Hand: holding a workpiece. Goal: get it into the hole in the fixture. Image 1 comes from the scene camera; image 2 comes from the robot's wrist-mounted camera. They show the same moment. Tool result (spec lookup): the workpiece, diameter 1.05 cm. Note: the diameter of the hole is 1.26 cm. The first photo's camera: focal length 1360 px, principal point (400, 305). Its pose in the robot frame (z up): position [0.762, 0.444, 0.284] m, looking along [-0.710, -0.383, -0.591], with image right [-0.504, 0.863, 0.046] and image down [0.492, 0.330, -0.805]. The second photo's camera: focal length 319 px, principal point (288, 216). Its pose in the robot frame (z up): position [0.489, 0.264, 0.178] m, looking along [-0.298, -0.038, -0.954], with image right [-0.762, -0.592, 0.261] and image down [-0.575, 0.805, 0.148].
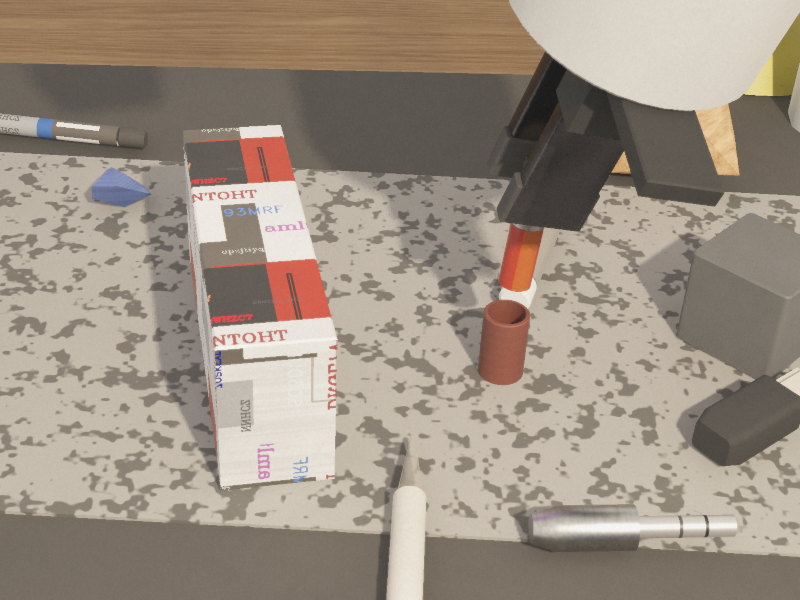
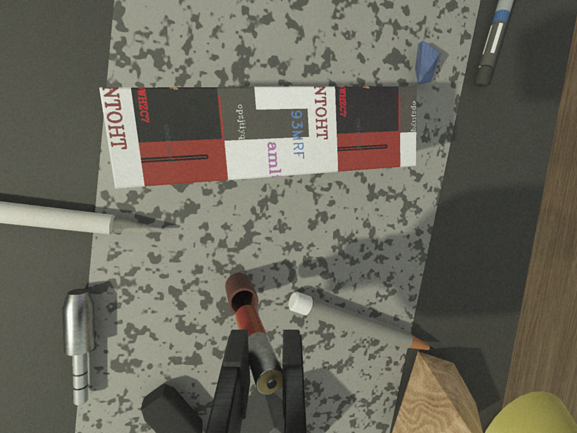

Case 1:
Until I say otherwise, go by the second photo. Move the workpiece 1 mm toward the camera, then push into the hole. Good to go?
No. Swing the workpiece's tail end 7° toward the camera, pivoting on its tip. Then make that move, and slide it straight in.
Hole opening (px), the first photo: (507, 312)
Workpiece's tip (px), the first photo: (514, 284)
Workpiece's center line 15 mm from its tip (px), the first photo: (523, 243)
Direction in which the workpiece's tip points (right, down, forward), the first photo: [-0.15, 0.84, 0.52]
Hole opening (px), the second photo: (243, 302)
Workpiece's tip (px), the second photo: (246, 314)
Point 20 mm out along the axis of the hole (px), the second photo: (249, 320)
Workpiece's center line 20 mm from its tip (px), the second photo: (255, 340)
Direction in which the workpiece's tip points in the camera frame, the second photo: [-0.32, -0.25, 0.91]
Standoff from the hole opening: 11 mm
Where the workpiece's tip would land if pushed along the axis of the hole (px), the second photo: (243, 304)
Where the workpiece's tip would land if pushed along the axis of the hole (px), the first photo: (510, 312)
